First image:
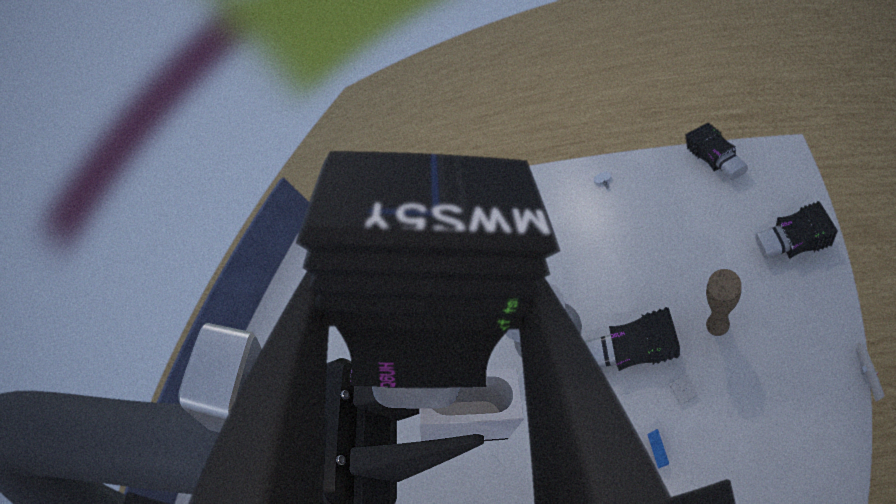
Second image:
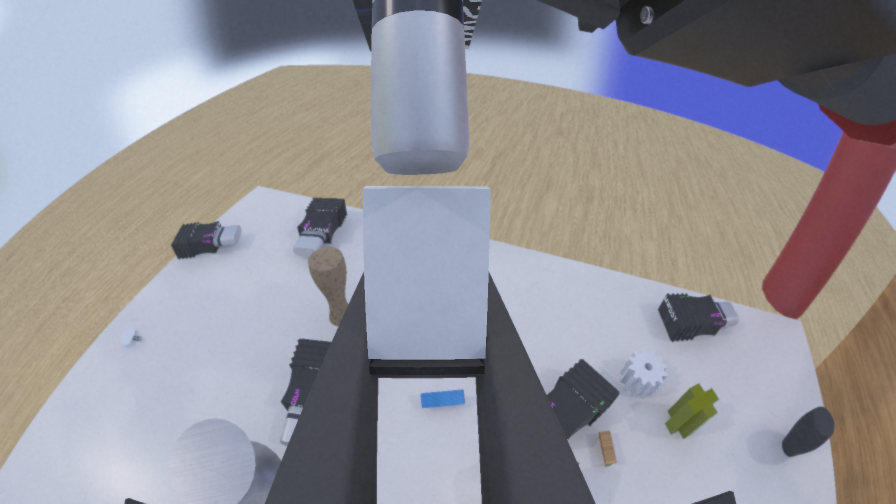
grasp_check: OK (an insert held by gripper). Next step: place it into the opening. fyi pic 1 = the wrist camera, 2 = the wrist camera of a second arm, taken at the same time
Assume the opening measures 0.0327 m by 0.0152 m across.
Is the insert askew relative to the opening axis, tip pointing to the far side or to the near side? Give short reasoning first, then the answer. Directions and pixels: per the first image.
Tip at (415, 392)
50 mm back along its center line: (420, 316)
If it were straight, that would be at (409, 323)
The difference has a component of 8.1 px to the far side
At about 3.33 px/mm, that's 8.1 / 3.33 = 2.4 mm
Its back end leans asin(2.4 / 50) = 3° that way, so its tip points to the near side
=> Near side
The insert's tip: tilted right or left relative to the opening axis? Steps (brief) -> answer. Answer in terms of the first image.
Tip at (415, 392)
50 mm back along its center line: (420, 316)
If it were straight, that would be at (409, 323)
The difference has a component of 9.5 px right
At about 3.89 px/mm, that's 9.5 / 3.89 = 2.4 mm
Its back end leans asin(2.4 / 50) = 3° that way, so its tip points left
=> Left
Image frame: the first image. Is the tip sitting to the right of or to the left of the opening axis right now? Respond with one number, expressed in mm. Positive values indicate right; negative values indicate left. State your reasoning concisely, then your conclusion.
Tip at (415, 392), opening at (470, 395)
Gap along the axis ≈ 3.3 mm
Pushed straight in, it lands at (415, 395)
Its miss has a component of 54.8 px left
Scale that way ≈ 2.67 px/mm
Offset = 54.8 / 2.67 = 20.5 mm
=> -20.5
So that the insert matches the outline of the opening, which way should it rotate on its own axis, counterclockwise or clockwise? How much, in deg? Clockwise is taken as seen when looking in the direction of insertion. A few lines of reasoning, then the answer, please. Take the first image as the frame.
Across its tip, its midline runs from (375, 391) to (455, 391)
Matched to the opening, that would run from (375, 391) to (455, 391)
So it's rolled about 0°
=> 0 deg
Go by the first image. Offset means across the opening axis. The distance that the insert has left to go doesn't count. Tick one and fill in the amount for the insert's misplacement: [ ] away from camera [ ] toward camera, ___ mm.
Toward camera, 1.9 mm
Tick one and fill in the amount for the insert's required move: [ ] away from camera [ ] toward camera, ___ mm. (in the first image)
Away from camera, 1.9 mm
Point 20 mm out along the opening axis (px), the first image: (476, 375)
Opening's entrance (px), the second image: (426, 187)
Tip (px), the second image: (421, 165)
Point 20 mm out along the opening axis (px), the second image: (427, 97)
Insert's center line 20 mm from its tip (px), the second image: (418, 52)
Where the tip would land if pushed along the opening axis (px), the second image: (421, 185)
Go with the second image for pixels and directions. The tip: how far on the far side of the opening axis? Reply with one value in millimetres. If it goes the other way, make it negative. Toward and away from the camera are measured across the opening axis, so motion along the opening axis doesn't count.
-20.6
